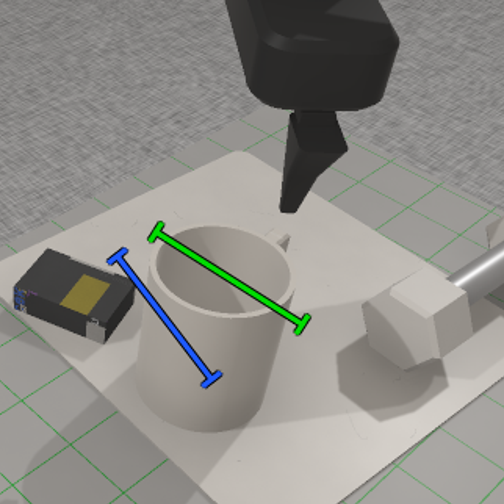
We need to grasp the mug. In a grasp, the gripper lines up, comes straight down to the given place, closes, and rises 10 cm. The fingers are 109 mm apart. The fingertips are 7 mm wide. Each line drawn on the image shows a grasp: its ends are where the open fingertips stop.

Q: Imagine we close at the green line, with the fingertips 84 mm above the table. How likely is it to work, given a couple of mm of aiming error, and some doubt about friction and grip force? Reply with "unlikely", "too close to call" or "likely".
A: likely
